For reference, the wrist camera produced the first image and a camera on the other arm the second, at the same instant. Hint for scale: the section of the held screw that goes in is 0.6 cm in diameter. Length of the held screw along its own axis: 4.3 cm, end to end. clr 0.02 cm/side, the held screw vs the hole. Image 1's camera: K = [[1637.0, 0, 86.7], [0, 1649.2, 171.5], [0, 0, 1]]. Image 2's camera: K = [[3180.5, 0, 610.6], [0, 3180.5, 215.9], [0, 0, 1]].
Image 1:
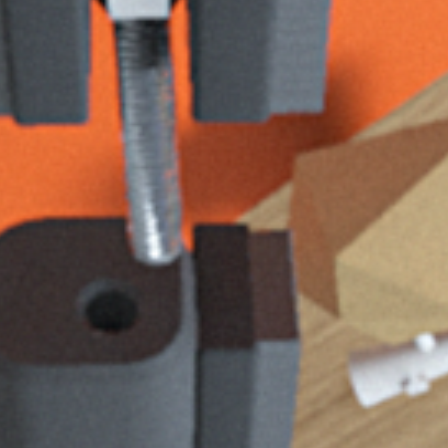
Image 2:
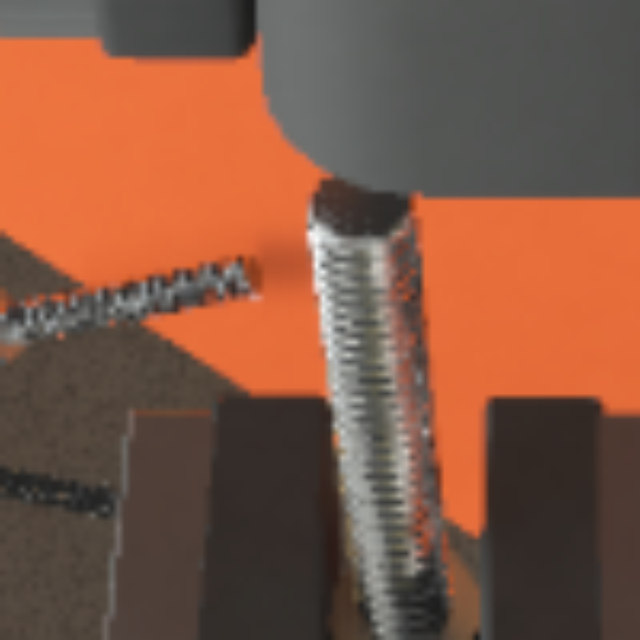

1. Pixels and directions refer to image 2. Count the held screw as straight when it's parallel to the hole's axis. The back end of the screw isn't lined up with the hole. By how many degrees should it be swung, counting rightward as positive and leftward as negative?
-2°
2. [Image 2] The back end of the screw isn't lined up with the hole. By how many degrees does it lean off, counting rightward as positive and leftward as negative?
+2°
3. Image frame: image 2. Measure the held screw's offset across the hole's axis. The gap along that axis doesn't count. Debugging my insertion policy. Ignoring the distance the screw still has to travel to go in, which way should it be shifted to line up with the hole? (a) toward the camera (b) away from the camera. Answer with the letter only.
a
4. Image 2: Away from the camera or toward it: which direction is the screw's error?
Away from the camera.
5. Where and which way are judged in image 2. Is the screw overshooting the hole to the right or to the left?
left
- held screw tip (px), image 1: [156, 244]
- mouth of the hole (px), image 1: [111, 306]
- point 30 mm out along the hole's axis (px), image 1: [103, 127]
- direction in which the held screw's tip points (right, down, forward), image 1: [0.07, 0.67, 0.74]
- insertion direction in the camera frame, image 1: [0.04, 0.67, 0.74]
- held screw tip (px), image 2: [360, 201]
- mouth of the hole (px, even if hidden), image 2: [459, 70]
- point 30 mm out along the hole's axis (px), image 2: [465, 431]
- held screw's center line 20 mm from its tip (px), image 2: [385, 430]
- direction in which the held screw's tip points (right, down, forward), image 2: [-0.01, -0.65, -0.76]
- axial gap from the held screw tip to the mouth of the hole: 10.6 mm
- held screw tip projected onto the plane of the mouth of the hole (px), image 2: [353, 63]
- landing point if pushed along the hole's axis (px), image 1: [156, 302]
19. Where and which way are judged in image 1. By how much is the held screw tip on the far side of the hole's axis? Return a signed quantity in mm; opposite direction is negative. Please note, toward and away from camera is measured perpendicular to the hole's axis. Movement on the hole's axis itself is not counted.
0.4
